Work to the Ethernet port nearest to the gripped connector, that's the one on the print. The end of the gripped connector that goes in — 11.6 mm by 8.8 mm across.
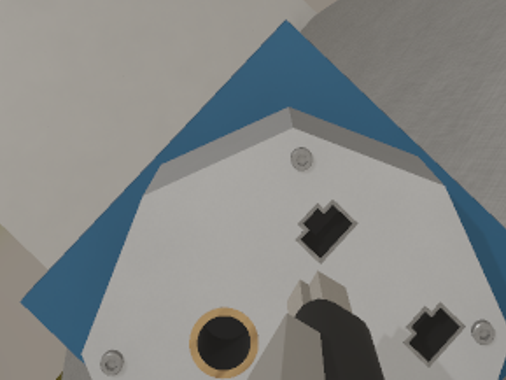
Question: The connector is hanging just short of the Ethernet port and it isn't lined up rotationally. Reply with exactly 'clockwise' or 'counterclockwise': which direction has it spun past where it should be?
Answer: counterclockwise
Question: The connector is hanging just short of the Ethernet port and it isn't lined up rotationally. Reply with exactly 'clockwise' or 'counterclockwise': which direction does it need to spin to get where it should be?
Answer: clockwise
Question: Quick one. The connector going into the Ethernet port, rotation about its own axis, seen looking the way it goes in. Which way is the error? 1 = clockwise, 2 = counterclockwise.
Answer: 2
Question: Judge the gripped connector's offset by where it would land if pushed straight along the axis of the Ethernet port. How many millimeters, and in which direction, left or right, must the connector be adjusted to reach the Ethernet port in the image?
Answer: 5.5 mm, right
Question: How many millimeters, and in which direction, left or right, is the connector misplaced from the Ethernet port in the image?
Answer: 5.5 mm, left
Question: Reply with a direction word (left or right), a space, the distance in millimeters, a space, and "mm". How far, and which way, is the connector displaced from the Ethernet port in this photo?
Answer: left 5.5 mm
